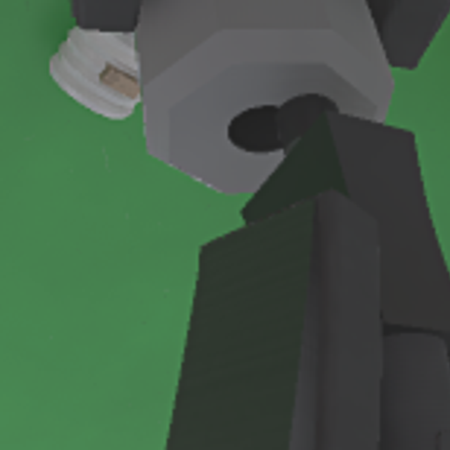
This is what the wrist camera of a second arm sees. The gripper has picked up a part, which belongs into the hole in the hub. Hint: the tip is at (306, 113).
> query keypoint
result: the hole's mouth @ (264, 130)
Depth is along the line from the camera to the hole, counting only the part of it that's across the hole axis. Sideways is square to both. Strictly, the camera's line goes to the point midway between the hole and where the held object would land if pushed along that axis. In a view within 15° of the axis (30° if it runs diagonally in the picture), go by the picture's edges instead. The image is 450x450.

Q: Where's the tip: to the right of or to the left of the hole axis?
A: Right

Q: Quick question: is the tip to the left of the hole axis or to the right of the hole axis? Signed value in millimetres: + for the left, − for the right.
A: -5

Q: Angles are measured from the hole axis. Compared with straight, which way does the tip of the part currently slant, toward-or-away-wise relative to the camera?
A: Toward the camera

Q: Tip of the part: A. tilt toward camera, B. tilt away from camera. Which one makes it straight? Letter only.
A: B

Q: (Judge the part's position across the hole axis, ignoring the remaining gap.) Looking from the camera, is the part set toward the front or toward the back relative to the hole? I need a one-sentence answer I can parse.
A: It is set toward the front.

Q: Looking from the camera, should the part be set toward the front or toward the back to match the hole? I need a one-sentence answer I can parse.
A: It should be set toward the back.

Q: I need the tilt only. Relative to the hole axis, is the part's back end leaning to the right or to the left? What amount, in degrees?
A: 3° right

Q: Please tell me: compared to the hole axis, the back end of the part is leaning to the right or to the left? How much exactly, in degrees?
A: 3° right
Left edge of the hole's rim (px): (229, 136)
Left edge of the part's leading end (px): (274, 119)
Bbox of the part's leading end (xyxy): [274, 92, 337, 133]
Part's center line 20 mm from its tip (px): (353, 287)
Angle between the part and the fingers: 12°
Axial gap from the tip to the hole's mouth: 1 mm
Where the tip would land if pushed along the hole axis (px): (303, 104)
